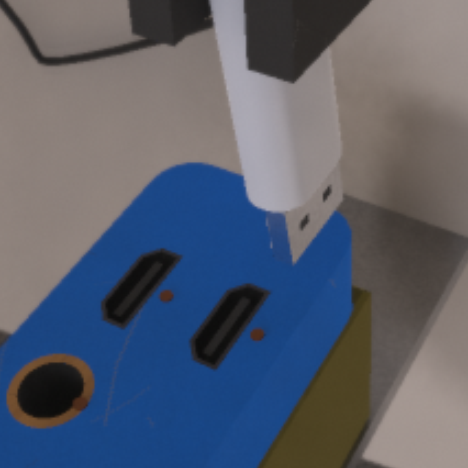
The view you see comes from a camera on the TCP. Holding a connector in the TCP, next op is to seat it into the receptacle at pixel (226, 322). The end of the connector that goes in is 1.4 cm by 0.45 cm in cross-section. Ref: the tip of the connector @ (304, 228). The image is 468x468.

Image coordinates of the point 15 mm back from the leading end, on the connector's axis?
(290, 136)
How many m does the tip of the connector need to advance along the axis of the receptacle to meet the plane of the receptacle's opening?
0.0191 m
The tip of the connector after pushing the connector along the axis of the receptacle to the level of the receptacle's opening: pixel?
(309, 318)
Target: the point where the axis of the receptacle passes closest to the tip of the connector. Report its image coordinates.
(213, 232)
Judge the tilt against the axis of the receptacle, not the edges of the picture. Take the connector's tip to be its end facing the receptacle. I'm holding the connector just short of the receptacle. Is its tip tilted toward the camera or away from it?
Toward the camera.
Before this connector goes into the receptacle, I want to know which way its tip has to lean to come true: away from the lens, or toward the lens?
Away from the lens
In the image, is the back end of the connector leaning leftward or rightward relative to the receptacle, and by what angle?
Leftward, 3.9°
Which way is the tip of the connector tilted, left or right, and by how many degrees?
Right, 3.9 degrees
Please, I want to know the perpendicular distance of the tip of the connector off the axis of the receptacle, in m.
0.0120
